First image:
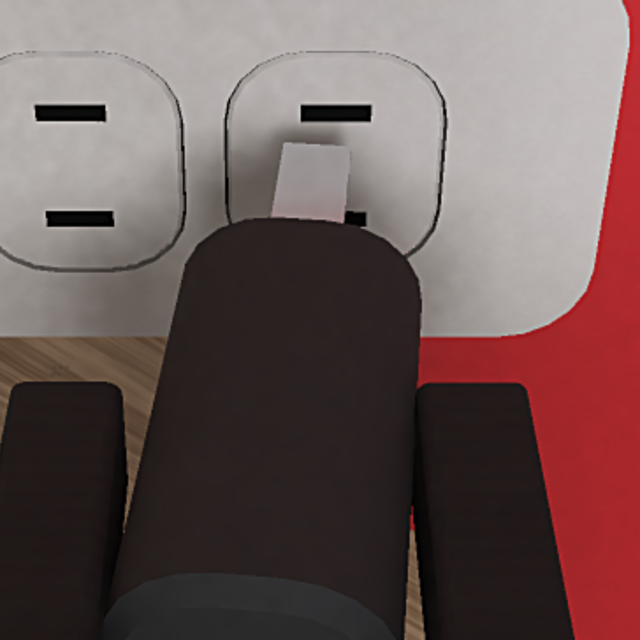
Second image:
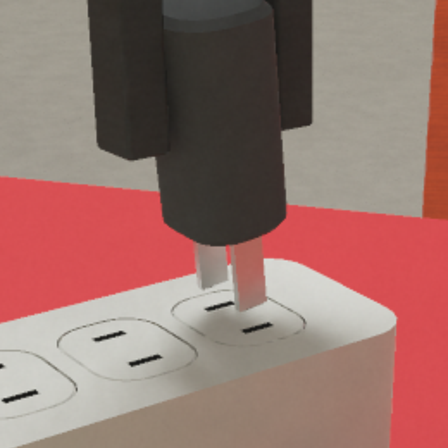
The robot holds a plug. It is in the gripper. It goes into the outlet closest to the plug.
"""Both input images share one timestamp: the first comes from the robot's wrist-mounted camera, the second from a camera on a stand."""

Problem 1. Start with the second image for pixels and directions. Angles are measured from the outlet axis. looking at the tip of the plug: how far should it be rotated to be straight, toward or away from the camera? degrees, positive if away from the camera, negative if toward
-4°

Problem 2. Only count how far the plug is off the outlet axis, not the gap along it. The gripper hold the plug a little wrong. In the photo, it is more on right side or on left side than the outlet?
Left side

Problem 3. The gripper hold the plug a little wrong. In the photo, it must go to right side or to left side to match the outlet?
Right side

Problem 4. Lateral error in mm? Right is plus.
-1 mm

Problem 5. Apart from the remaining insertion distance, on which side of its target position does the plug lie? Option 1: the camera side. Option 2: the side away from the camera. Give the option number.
1

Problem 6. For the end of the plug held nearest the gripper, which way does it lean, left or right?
left

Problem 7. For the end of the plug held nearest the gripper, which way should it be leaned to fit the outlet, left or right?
right

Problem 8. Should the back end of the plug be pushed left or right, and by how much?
Right, 5°
